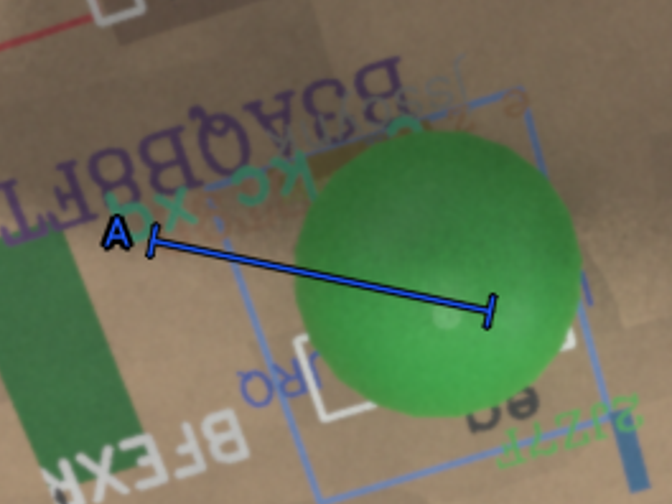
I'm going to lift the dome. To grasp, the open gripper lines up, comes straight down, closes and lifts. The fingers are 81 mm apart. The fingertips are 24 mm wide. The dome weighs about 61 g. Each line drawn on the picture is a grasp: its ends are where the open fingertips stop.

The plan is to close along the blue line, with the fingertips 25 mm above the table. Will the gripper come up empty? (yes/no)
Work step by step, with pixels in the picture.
Open fingertips: (152, 240) and (490, 311)
Way in: a finger hits the dome at (496, 320).
Answer: yes
